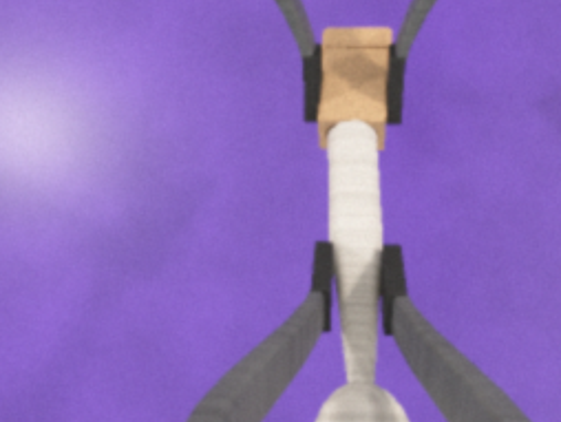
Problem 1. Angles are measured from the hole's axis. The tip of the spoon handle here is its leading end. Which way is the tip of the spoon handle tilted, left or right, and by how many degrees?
Left, 5 degrees

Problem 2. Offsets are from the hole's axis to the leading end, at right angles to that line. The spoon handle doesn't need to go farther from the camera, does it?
Yes, it does.

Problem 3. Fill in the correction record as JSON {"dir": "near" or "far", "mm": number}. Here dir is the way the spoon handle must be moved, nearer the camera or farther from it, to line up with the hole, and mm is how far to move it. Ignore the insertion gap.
{"dir": "far", "mm": 14}
